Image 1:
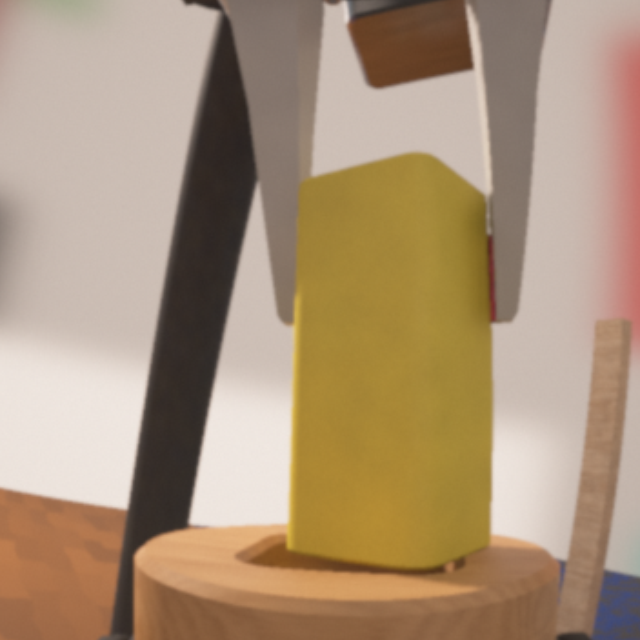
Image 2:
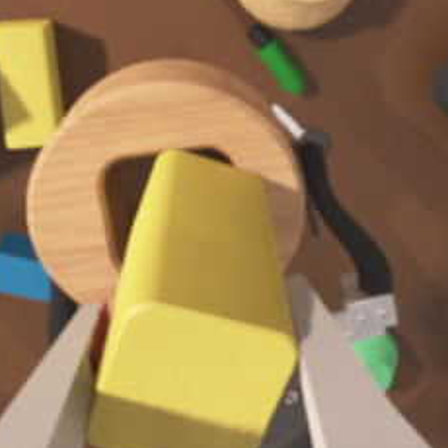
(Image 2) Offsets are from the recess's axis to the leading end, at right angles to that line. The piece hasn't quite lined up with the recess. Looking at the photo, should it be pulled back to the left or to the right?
It should be pulled back to the left.
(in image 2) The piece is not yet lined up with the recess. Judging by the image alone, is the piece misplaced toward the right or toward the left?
Toward the right
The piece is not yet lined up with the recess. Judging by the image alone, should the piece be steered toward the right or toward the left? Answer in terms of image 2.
Toward the left
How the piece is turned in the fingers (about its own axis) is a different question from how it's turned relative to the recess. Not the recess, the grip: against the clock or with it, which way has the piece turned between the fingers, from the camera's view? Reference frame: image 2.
with
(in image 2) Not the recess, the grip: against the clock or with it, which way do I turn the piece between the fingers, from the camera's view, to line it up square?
against
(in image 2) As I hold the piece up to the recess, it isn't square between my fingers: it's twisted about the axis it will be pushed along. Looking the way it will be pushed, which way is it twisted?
Clockwise
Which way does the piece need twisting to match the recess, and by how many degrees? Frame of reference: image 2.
Counterclockwise, 26°
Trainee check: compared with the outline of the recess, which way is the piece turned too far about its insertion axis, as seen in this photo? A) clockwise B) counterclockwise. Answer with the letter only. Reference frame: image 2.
A
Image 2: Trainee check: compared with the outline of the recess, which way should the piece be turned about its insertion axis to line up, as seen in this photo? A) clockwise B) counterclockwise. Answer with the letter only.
B
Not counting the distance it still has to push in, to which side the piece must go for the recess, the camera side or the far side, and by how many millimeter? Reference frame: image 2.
To the far side, 2 mm.
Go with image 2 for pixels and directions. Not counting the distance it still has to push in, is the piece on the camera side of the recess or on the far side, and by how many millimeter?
On the camera side, 2 mm.
